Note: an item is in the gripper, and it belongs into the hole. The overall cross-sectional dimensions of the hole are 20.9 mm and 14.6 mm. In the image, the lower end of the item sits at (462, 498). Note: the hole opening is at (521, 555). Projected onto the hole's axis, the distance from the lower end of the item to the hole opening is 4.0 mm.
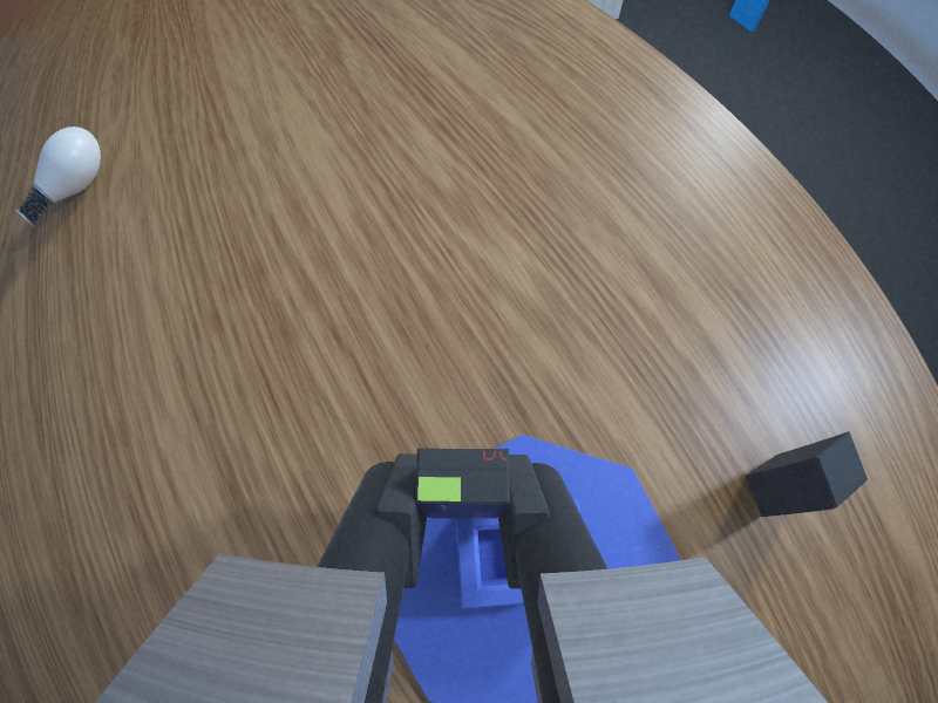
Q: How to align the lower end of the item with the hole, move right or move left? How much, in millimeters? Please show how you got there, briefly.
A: Tip at (462, 498), hole at (521, 555)
Gap along the axis ≈ 4.0 mm
Pushed straight in, it lands at (462, 499)
Its miss has a component of 59.0 px left
Scale that way ≈ 4.02 px/mm
Offset = 59.0 / 4.02 = 14.7 mm
So: right, 14.7 mm

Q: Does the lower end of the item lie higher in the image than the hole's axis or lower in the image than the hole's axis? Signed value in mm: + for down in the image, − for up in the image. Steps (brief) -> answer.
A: Tip at (462, 498), hole at (521, 555)
Gap along the axis ≈ 4.0 mm
Pushed straight in, it lands at (462, 499)
Its miss has a component of 56.7 px up in the image
Scale that way ≈ 3.93 px/mm
Offset = 56.7 / 3.93 = 14.4 mm
So: -14.4

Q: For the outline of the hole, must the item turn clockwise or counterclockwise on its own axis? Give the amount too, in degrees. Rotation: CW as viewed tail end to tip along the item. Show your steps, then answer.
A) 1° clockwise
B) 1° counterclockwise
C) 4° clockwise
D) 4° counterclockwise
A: Across its tip, its midline runs from (431, 498) to (494, 498)
Matched to the hole, that would run from (431, 500) to (494, 496)
So it's rolled about 4° clockwise
So: D

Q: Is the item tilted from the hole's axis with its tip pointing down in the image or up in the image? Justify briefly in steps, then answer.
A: Tip at (462, 498)
30 mm back along its center line: (462, 478)
If it were straight, that would be at (462, 491)
The difference has a component of 12.8 px up in the image
At about 5.51 px/mm, that's 12.8 / 5.51 = 2.3 mm
Its tail end leans asin(2.3 / 30) = 4° that way, so its tip points down in the image
So: down
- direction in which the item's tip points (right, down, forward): [-0.03, 0.42, 0.91]
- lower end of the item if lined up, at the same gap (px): (523, 556)
